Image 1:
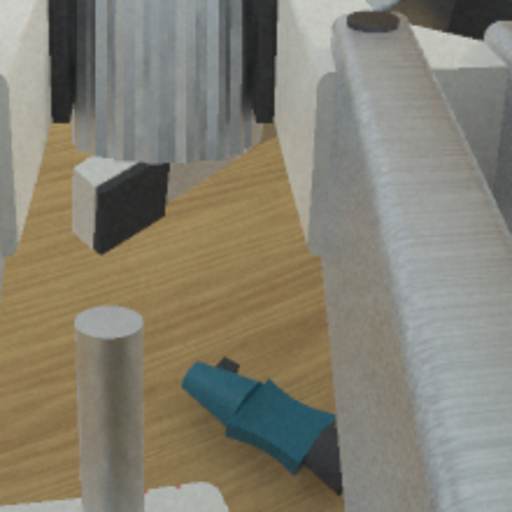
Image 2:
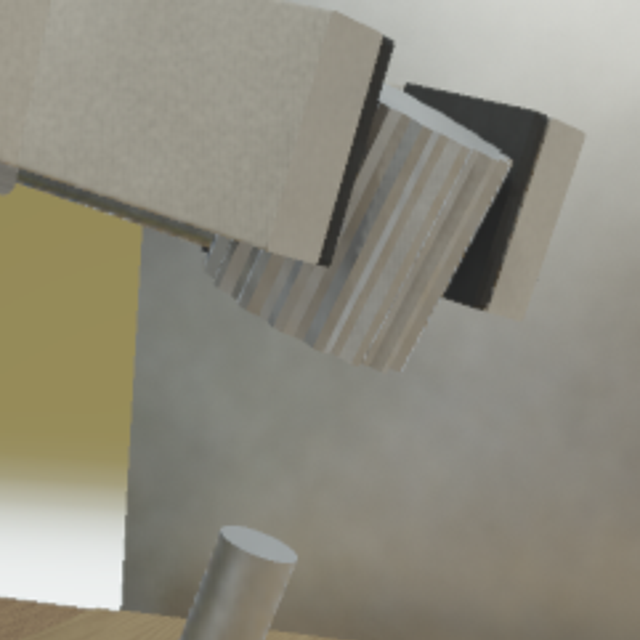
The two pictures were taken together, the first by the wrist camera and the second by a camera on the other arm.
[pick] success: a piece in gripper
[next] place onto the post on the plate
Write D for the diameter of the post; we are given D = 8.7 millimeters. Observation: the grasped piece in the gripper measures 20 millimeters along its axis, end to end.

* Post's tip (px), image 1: (108, 321)
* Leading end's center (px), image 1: (162, 144)
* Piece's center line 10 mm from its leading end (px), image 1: (162, 61)
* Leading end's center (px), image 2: (305, 314)
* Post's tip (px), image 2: (259, 543)
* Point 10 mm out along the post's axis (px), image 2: (293, 456)
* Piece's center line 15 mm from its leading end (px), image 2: (379, 161)
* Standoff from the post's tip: 24.2 mm
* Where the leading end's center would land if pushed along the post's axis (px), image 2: (218, 544)
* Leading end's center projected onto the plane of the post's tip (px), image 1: (162, 320)

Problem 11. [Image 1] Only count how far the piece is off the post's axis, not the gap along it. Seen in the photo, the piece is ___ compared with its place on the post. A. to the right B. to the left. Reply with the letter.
A

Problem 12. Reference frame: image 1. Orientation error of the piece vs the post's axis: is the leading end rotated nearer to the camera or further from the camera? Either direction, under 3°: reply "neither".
Nearer

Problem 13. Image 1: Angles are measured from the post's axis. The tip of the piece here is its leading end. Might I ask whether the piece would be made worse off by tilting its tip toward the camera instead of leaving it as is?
Yes

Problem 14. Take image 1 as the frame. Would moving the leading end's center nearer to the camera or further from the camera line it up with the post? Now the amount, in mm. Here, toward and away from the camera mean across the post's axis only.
0.4 mm nearer

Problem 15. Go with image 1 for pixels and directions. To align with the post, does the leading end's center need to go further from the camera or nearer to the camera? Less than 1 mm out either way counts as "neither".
neither
